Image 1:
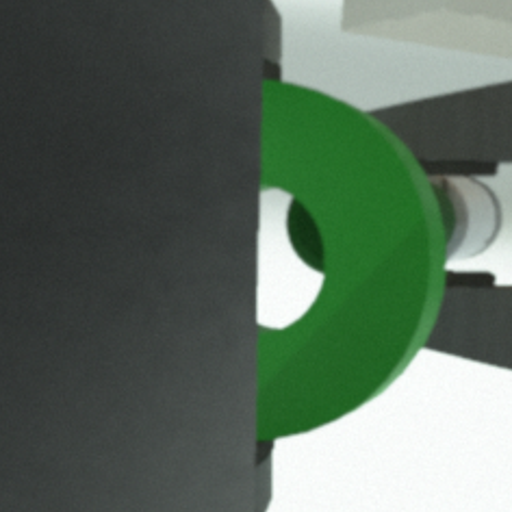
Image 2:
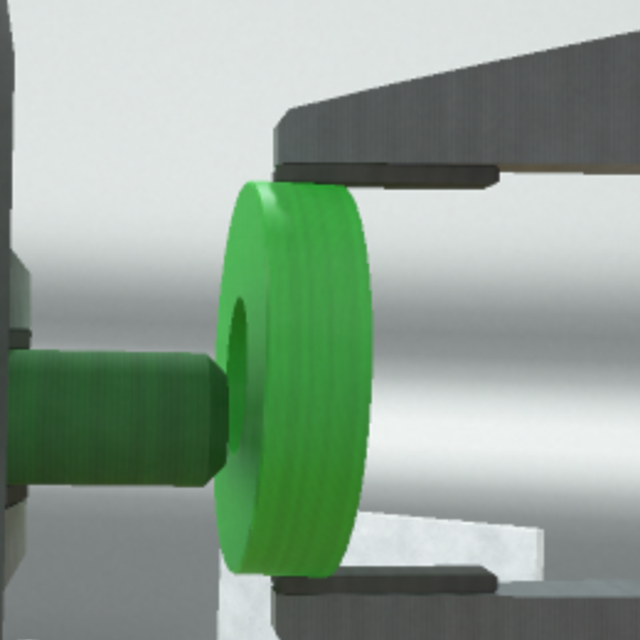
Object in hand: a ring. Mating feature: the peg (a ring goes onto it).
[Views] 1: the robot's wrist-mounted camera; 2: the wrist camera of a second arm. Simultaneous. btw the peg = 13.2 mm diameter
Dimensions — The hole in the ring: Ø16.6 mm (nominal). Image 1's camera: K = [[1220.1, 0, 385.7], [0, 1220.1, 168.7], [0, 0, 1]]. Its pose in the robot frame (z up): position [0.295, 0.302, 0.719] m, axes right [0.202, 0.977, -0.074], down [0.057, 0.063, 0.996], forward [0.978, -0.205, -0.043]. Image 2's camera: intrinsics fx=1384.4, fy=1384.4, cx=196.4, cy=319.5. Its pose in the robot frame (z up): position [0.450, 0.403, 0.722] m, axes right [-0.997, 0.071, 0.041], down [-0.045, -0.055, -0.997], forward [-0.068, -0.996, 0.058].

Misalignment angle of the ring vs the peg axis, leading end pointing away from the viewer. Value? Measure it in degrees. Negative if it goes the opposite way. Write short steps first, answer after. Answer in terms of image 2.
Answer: Leading end at (236,375)
10 mm back along its center line: (331,379)
If it were straight, that would be at (331,377)
The difference has a component of 0.5 px away from the viewer
At about 1.61 px/mm, that's 0.5 / 1.61 = 0.3 mm
Its rear end leans asin(0.3 / 10) = 2° that way, so its leading end points toward the viewer
Answer: -2
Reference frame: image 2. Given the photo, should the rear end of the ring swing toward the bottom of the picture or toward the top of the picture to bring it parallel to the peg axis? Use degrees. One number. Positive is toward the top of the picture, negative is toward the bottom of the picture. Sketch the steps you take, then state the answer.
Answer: Leading end at (236,375)
10 mm back along its center line: (331,379)
If it were straight, that would be at (331,377)
The difference has a component of 2.3 px toward the bottom of the picture
At about 9.61 px/mm, that's 2.3 / 9.61 = 0.2 mm
Its rear end leans asin(0.2 / 10) = 1° that way, so its leading end points toward the top of the picture
Answer: 1
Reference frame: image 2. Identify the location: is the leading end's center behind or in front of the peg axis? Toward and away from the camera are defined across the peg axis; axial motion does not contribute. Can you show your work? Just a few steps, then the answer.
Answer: Image 2: leading end at (236,375), peg at (224,420)
Image 1: leading end at (281,257), peg at (333,223)
Let g be the gap along the axis, d the offset away from image 2's camera, and s the offset downward in image 2
s ≈ -4.5 mm
In image 2 it looks 1.1 mm out along the axis: 1.0 g - 0.09 d = 1.1
In image 1 it looks 6.5 mm out along the axis: 0.25 g + 0.96 d - 0.11 s = 6.5
Solving: g = 1.6 mm, d = 5.8 mm
Answer: Behind
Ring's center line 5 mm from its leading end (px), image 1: (267,258)
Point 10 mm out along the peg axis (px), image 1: (311,224)
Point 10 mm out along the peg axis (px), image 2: (324,421)
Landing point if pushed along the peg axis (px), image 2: (220,375)
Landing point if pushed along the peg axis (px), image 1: (285,257)
